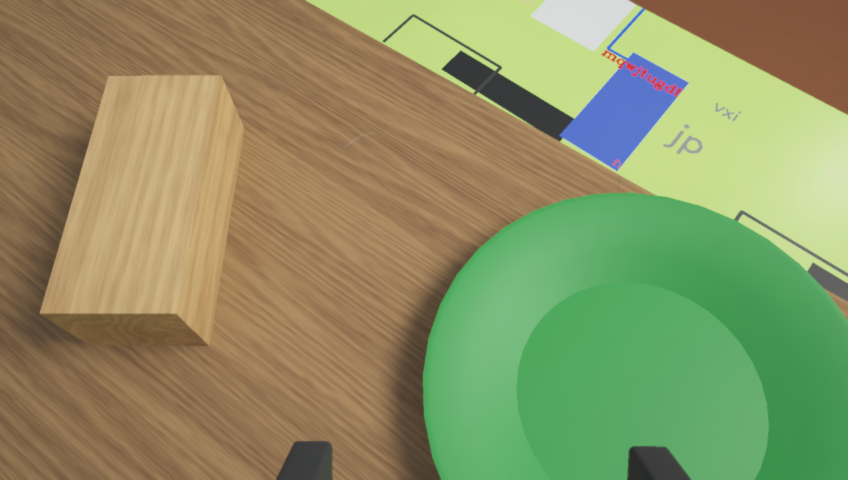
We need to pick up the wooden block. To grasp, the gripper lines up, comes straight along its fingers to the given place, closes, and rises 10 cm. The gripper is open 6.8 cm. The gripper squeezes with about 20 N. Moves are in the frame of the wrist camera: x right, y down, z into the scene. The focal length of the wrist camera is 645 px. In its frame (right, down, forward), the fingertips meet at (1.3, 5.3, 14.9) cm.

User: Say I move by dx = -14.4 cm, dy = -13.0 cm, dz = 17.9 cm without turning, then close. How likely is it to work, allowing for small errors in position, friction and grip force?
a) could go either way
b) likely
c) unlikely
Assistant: b

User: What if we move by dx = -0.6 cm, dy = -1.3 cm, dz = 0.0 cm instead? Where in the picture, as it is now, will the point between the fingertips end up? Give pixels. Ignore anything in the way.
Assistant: (453, 411)

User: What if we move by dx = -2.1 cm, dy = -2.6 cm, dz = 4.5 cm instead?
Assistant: (396, 328)

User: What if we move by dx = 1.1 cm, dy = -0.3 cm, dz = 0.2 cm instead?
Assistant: (527, 452)

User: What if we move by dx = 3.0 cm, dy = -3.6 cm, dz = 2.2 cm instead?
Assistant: (584, 303)

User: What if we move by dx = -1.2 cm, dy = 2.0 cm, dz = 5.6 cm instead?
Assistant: (427, 468)
